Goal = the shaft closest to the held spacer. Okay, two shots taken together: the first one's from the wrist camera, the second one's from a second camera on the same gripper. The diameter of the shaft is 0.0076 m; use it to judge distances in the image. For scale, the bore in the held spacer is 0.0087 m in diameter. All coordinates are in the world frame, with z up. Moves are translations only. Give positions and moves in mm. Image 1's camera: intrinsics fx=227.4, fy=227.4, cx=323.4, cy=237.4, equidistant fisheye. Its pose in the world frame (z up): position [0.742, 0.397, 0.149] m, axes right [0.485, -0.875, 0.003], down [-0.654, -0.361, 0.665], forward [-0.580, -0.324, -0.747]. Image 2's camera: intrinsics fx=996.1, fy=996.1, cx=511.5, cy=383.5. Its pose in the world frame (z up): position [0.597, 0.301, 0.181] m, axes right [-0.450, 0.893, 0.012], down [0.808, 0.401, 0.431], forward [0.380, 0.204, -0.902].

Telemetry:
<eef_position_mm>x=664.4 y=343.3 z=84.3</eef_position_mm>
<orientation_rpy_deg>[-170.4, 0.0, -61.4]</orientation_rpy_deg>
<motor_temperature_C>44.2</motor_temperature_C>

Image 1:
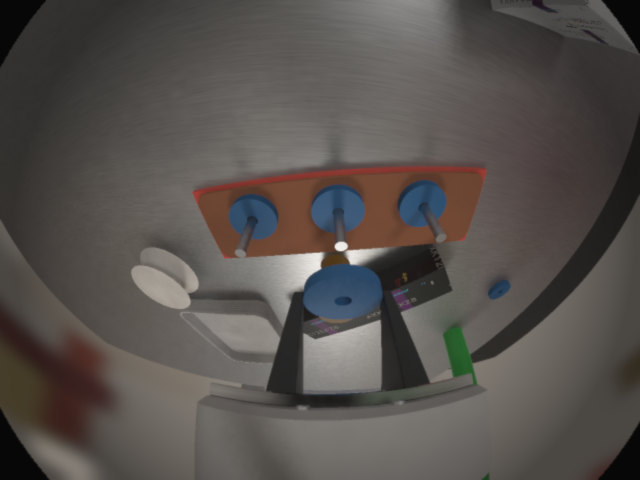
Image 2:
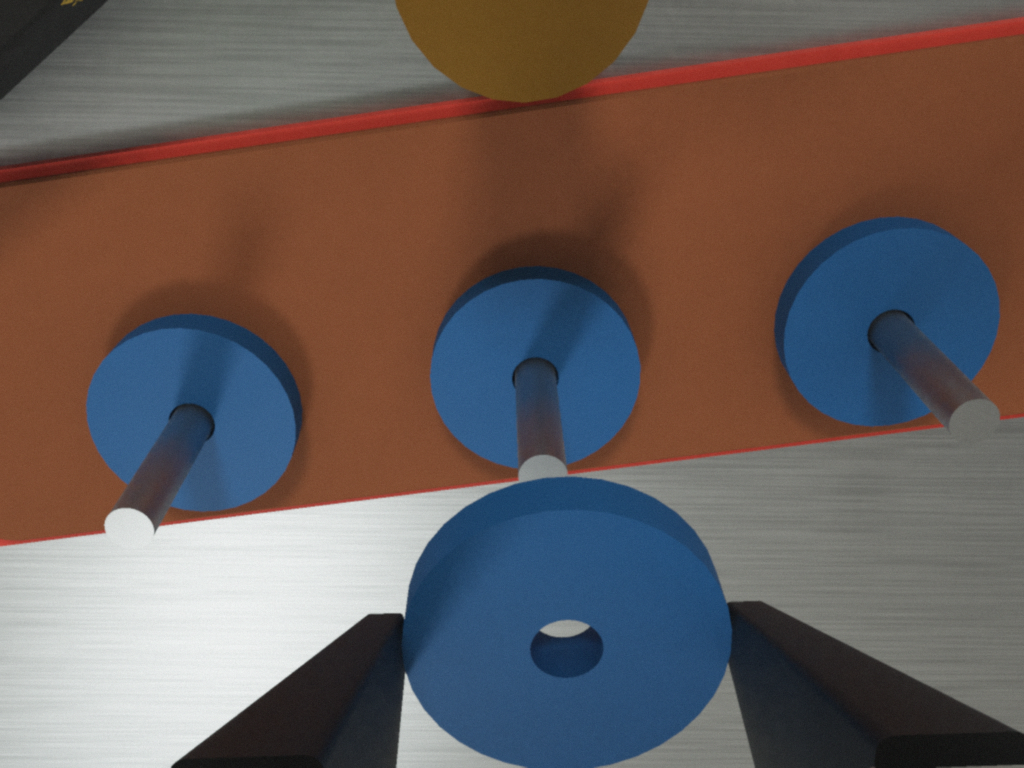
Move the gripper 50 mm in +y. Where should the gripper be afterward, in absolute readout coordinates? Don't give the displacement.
x=664.4 y=393.3 z=84.3
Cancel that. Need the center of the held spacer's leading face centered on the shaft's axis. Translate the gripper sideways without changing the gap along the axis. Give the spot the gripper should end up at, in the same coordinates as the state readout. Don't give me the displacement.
x=664.6 y=342.0 z=84.3
